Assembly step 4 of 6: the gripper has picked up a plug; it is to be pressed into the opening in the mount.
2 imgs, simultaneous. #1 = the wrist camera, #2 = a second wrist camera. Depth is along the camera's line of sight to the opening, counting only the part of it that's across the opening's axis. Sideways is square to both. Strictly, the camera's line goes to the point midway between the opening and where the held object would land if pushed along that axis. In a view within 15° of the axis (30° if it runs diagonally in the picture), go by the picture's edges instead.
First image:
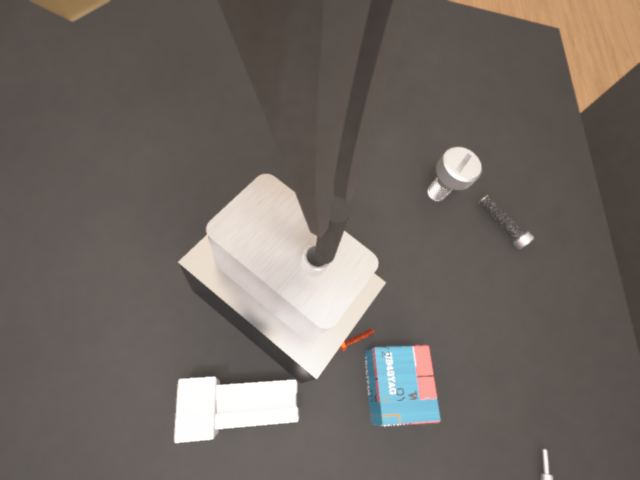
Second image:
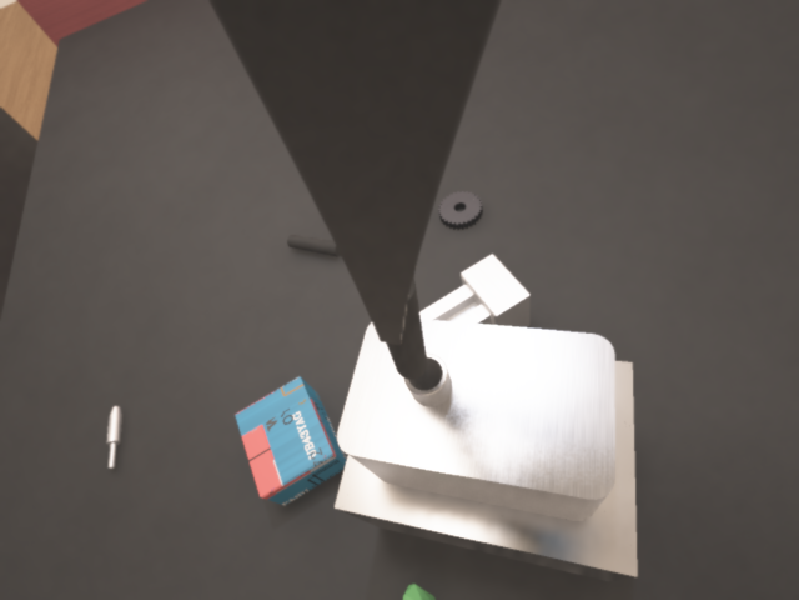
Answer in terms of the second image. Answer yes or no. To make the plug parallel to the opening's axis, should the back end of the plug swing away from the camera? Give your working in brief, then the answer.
If it were straight, the plug would be seen about 27° from end-on
It's seen about 24° from end-on
Its back end leans 27 - 24 = 3° towards the camera, so its leading end points away from the camera
Answer: yes
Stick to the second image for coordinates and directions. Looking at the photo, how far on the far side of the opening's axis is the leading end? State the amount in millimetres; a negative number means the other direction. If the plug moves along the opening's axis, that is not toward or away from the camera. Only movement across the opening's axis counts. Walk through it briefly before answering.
The second image: leading end at (411, 364), opening at (425, 373)
The first image: leading end at (324, 254), opening at (317, 256)
Let g be the gap along the axis, d the offset away from the second image's camera, and s the offset to the right in the second image
s ≈ -2.6 mm
In the second image it looks 4.6 mm out along the axis: 0.42 g + 0.91 d + 0.02 s = 4.6
In the first image it looks 2.4 mm out along the axis: 0.39 g - 0.85 d - 0.35 s = 2.4
Solving: g = 7.5 mm, d = 1.7 mm
Answer: 1.7
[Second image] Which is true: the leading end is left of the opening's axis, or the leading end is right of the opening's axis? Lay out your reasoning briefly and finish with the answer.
Leading end at (411, 364), opening at (425, 373)
Gap along the axis ≈ 7.4 mm
Pushed straight in, it lands at (416, 373)
Its miss has a component of 8.0 px left
Scale that way ≈ 3.01 px/mm
Offset = 8.0 / 3.01 = 2.7 mm
Answer: left
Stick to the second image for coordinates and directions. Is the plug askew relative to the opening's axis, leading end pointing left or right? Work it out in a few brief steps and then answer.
Leading end at (411, 364)
20 mm back along its center line: (403, 335)
If it were straight, that would be at (396, 335)
The difference has a component of 6.1 px right
At about 3.52 px/mm, that's 6.1 / 3.52 = 1.7 mm
Its back end leans asin(1.7 / 20) = 5° that way, so its leading end points left
Answer: left
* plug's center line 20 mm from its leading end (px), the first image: (329, 237)
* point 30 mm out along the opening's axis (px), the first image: (328, 233)
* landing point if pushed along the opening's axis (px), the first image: (322, 259)
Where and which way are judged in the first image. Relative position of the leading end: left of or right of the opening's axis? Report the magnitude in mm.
right, 3.1 mm
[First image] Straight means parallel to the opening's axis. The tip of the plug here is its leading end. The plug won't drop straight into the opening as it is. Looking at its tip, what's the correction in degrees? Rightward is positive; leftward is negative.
-6°
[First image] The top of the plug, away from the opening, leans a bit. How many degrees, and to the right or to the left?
6° to the left
